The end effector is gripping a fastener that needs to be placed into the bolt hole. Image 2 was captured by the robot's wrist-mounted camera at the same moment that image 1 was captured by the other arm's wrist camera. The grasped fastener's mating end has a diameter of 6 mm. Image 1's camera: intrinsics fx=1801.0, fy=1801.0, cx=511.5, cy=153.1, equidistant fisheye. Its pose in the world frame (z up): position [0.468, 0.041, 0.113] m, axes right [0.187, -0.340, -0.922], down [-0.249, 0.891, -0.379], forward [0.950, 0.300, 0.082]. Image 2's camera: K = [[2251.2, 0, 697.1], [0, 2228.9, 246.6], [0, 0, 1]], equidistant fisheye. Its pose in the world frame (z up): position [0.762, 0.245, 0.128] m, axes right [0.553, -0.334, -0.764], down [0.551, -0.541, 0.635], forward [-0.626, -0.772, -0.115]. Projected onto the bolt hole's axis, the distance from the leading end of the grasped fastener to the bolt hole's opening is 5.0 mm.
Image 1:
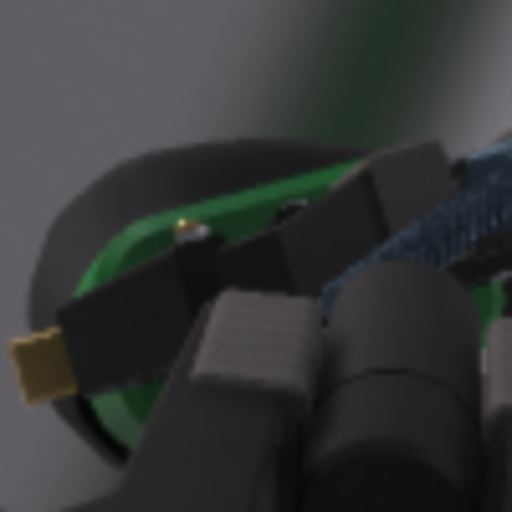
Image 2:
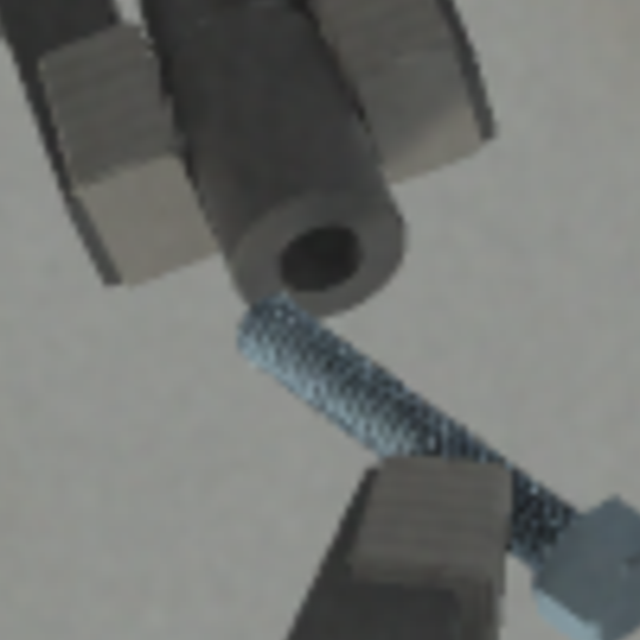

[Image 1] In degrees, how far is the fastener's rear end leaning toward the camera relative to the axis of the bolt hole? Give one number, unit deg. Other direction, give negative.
7.4
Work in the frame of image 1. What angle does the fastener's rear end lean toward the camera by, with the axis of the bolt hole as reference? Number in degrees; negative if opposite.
7.4
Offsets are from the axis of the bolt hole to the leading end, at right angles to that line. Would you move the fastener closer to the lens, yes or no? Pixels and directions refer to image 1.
Yes
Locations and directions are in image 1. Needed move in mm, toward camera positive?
1 mm
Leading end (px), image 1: (343, 308)
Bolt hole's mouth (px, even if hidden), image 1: (405, 327)
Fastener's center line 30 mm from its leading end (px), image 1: (481, 205)
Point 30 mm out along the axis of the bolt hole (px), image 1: (415, 219)
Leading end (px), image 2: (260, 323)
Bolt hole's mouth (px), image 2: (321, 259)
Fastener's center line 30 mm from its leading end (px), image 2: (534, 525)
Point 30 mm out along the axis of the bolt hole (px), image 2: (431, 532)
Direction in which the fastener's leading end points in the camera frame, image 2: [-0.77, -0.49, 0.42]
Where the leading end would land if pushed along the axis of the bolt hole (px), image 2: (245, 281)
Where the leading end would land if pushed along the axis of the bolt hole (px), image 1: (339, 329)
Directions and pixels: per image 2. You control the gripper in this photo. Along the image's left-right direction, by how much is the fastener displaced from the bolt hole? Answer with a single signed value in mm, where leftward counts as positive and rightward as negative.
+6 mm
